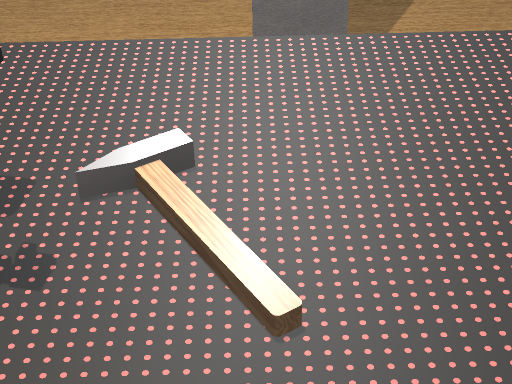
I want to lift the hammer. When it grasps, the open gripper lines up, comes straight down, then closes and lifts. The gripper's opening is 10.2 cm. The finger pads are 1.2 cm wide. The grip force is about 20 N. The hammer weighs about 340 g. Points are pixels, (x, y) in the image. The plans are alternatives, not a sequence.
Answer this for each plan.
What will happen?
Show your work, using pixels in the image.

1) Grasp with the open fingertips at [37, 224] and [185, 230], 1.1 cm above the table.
Way in: a finger hits the hammer at [196, 228].
Answer: A finger hits the hammer on the way in.

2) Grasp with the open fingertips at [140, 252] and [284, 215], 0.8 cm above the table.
Way in: clear.
The fingers overlap it by 0.9 cm from their tips.
Width at the pads: 2.4 cm
Once gripped, the pads press on it about 15° from head-on.
Weight: about 340 g
Center of mass: [151, 170], 8.6 cm horizontally from the middle of where it's gripped
That's more twist than the pads can resist.
Answer: It swings in the fingers, since they grip too far from its center of mass.
